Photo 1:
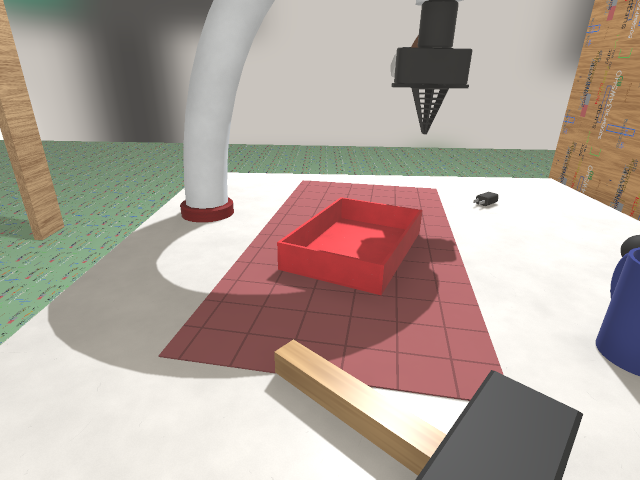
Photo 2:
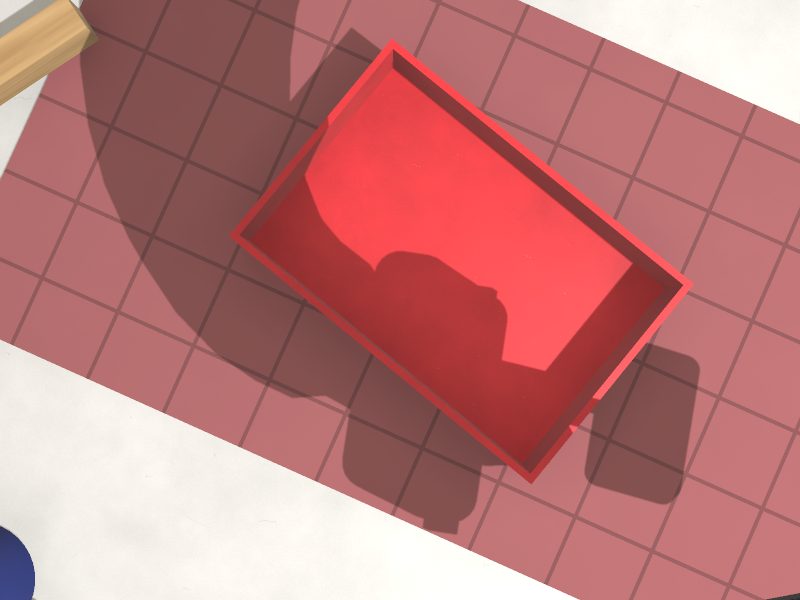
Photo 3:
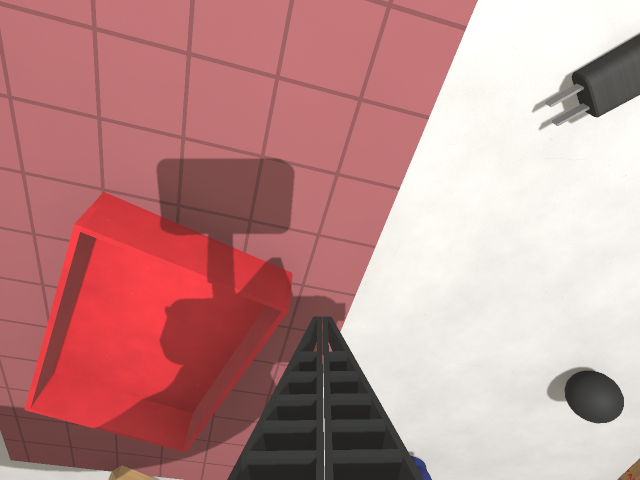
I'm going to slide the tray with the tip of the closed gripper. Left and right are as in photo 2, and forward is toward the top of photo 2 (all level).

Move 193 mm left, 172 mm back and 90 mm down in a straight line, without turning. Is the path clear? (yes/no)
yes
